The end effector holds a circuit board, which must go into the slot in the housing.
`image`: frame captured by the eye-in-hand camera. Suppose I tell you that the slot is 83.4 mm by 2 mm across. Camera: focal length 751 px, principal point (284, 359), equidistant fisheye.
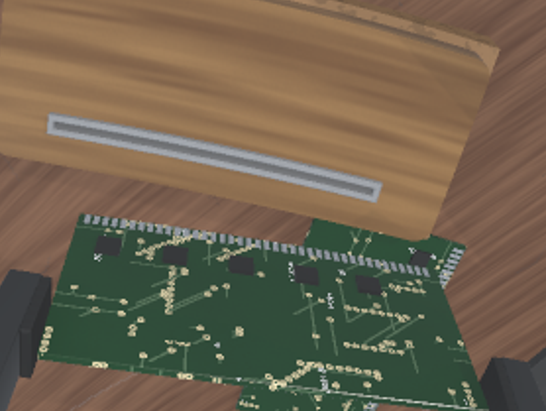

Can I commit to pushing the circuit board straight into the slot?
Not yet. Swing the circuit board's rear end 5.2° left, pivoting on its leading end. Move the circuit board 15.3 mm left and 6.8 mm towards the camera. Then slide it straight in.
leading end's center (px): (263, 242)
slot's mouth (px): (213, 156)
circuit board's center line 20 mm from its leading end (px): (267, 294)
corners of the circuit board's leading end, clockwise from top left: (88, 213), (427, 267), (425, 273), (88, 220)
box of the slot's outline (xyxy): [58, 123, 368, 194]
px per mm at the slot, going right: 4.0
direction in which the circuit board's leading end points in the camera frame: [-0.06, -0.65, 0.76]
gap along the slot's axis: 27.1 mm
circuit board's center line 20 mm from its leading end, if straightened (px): (258, 291)
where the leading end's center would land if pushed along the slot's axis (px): (268, 190)
